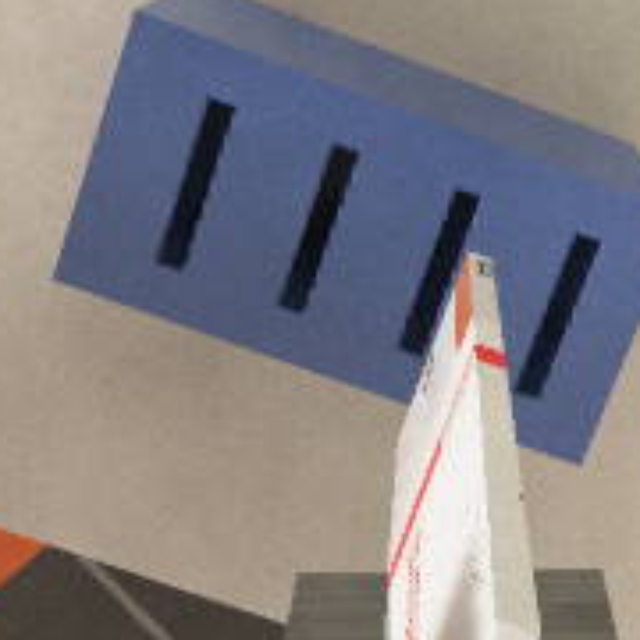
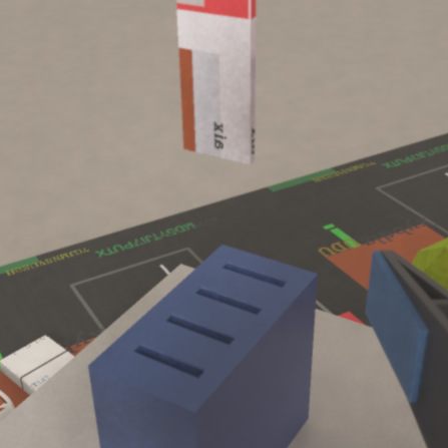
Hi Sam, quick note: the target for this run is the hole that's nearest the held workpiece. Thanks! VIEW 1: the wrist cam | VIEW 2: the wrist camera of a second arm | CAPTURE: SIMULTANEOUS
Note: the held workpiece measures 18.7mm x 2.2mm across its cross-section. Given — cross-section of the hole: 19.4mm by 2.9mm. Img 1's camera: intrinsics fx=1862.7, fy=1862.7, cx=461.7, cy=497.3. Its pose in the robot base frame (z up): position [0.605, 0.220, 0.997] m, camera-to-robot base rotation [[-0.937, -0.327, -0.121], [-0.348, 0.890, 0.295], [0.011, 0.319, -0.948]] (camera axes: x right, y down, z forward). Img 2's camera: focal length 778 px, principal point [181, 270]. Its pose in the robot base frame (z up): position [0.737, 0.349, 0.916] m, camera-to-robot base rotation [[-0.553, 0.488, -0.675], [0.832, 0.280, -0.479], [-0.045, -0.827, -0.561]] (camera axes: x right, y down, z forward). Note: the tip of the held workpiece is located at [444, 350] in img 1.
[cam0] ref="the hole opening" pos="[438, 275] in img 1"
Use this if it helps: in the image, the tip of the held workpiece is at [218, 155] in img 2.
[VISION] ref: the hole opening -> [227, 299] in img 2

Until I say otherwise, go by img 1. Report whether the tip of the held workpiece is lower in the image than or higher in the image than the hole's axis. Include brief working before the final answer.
Leading end at [444, 350], hole at [438, 275]
Gap along the axis ≈ 42.8 mm
Pushed straight in, it lands at [443, 258]
Its miss has a component of 17.0 px toward the top of the picture
Scale that way ≈ 8.77 px/mm
Offset = 17.0 / 8.77 = 1.9 mm
Answer: higher
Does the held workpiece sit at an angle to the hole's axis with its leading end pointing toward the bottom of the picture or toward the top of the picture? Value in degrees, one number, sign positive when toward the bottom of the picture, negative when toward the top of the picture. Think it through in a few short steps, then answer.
Leading end at [444, 350]
50 mm back along its center line: [445, 538]
If it were straight, that would be at [445, 538]
The difference has a component of 0.0 px toward the top of the picture
At about 14.43 px/mm, that's 0.0 / 14.43 = 0.0 mm
Its tail end leans asin(0.0 / 50) = 0° that way
Answer: 0
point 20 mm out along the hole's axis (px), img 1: [438, 315]
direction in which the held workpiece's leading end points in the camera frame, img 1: [-0.01, -0.32, 0.95]
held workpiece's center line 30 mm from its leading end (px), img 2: [215, 32]
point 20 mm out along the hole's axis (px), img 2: [227, 237]
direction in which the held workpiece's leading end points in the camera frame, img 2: [0.05, 0.83, 0.56]
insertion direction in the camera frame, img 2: [0.05, 0.83, 0.56]
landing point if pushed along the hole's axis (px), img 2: [221, 298]
